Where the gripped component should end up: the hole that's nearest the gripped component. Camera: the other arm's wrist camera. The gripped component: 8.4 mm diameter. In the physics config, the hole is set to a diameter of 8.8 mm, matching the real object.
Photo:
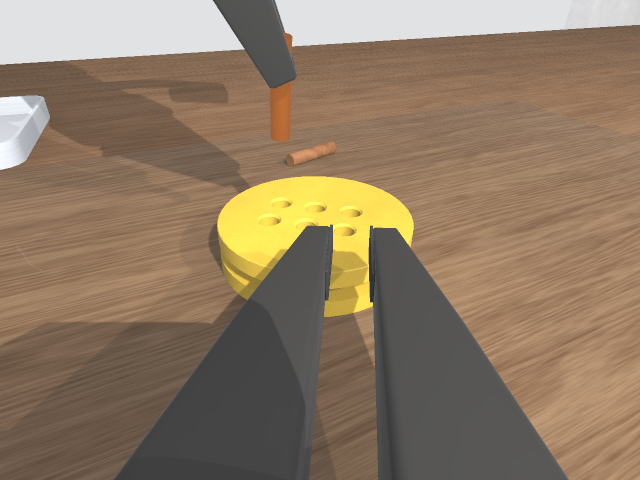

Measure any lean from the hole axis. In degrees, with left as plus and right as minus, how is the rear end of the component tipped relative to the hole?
-1.8°

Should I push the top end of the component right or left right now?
Left

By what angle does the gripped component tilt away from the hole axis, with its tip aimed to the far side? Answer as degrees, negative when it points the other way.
10.6

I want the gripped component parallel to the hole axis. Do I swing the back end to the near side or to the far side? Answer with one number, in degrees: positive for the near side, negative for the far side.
-10.6

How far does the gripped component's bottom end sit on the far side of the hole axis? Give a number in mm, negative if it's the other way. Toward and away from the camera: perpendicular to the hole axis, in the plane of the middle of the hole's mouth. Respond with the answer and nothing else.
-1.2
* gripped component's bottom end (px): [280, 136]
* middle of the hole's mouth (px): [281, 202]
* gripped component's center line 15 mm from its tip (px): [280, 102]
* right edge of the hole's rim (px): [290, 202]
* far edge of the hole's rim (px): [280, 198]
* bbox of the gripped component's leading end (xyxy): [270, 131, 290, 141]
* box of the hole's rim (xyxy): [271, 198, 290, 207]
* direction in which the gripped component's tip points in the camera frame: [-0.06, 0.73, 0.68]
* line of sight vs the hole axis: 62.8°
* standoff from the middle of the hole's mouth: 32.0 mm
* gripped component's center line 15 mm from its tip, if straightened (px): [279, 100]
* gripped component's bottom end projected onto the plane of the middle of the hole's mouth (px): [283, 203]
